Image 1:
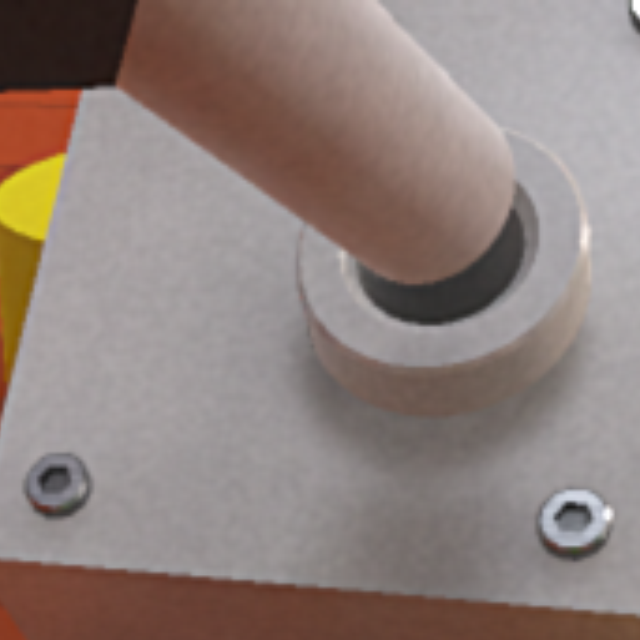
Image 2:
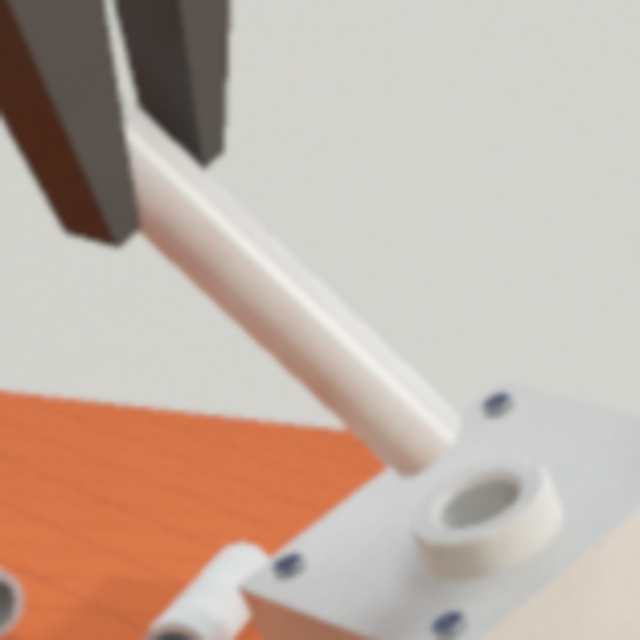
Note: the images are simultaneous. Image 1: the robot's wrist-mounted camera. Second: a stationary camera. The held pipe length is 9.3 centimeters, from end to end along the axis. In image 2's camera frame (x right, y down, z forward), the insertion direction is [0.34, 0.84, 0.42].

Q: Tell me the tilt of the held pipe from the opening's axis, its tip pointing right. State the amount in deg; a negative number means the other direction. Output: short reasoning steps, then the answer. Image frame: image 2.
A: Tip at (428, 445)
50 mm back along its center line: (144, 177)
If it were straight, that would be at (276, 94)
The difference has a component of 154.1 px left
At about 8.59 px/mm, that's 154.1 / 8.59 = 17.9 mm
Its rear end leans asin(17.9 / 50) = 21° that way, so its tip points right
So: 21
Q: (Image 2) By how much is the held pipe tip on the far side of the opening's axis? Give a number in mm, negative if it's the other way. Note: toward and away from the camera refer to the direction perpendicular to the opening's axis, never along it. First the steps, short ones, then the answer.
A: Image 2: tip at (428, 445), opening at (477, 499)
Image 1: tip at (427, 193), opening at (438, 243)
Let g be the gap along the axis, d the offset away from image 2's camera, and s the offset to the right in image 2
s ≈ -2.9 mm
In image 2 it looks 8.5 mm out along the axis: 0.88 g + 0.48 d = 8.5
In image 1 it looks -0.2 mm across the axis (right is positive): -0.69 d + 0.73 s = -0.2
Solving: g = 11.2 mm, d = -2.8 mm
So: -2.8
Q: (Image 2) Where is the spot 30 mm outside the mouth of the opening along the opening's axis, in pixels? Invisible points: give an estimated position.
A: (391, 299)
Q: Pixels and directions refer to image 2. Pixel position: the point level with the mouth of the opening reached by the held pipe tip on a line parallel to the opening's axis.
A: (460, 518)
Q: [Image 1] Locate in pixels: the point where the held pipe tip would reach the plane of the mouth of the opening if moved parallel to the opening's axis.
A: (444, 298)
